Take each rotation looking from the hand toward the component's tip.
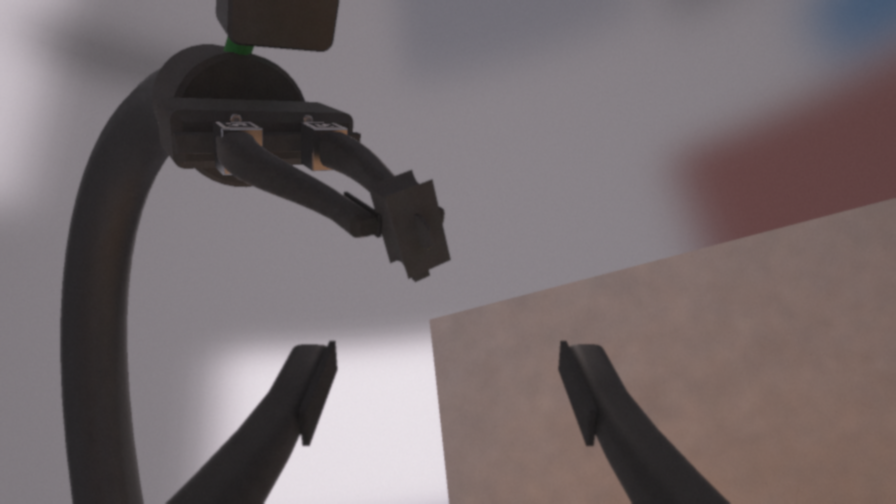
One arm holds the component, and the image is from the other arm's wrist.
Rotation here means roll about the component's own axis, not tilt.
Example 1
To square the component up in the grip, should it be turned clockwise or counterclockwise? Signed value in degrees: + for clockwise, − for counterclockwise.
-18

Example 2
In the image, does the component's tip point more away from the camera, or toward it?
Toward
